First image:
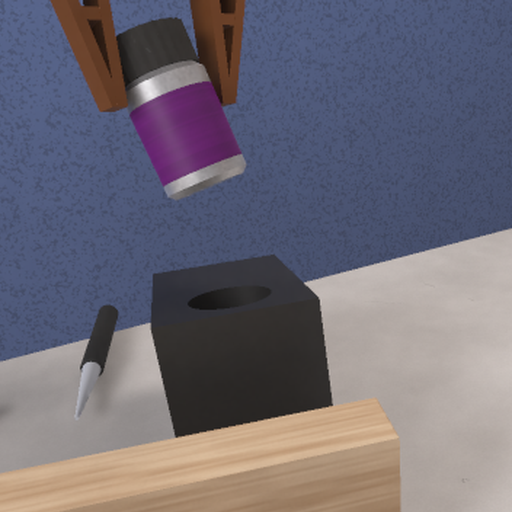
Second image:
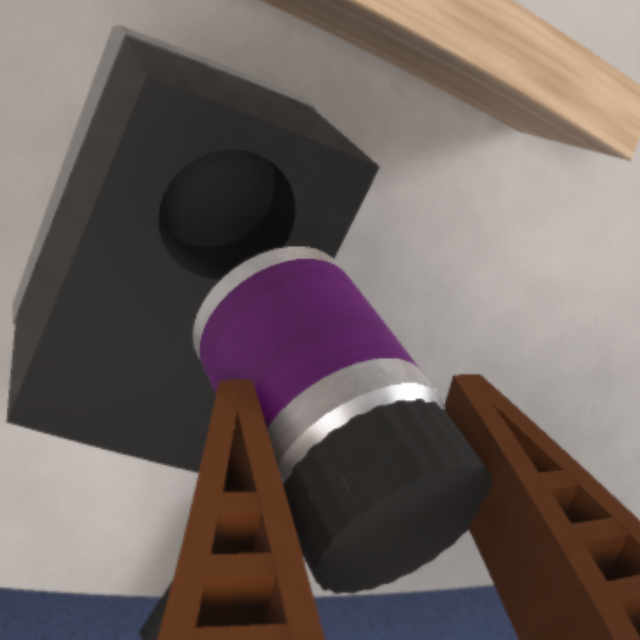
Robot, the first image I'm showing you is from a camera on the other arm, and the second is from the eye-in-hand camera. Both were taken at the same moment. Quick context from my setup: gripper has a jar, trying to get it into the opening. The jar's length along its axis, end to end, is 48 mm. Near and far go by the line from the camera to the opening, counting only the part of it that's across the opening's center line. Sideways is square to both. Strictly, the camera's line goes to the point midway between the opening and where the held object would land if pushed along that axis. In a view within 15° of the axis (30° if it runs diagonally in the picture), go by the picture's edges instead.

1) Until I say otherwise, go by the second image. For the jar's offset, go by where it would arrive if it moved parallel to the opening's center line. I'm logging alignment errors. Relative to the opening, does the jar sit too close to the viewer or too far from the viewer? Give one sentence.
It sits too far from the viewer.
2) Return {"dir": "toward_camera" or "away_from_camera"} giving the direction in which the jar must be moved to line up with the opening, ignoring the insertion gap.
{"dir": "toward_camera"}
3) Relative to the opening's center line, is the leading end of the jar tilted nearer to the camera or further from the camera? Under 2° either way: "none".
Nearer
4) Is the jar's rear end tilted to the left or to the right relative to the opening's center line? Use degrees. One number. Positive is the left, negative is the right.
-5
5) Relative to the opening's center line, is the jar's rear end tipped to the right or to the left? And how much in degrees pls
5° right
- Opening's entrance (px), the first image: (229, 297)
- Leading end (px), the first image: (210, 186)
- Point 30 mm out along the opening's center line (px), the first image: (214, 209)
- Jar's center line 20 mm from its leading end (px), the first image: (183, 126)
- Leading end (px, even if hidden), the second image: (267, 308)
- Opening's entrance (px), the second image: (228, 216)
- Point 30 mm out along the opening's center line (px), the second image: (261, 281)
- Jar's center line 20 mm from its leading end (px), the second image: (319, 390)
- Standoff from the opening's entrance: 37 mm
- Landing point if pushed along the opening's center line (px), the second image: (224, 222)
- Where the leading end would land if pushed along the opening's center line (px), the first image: (229, 296)
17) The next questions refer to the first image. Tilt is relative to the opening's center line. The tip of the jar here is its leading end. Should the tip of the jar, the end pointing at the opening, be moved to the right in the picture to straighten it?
No
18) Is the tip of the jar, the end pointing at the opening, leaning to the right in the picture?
Yes
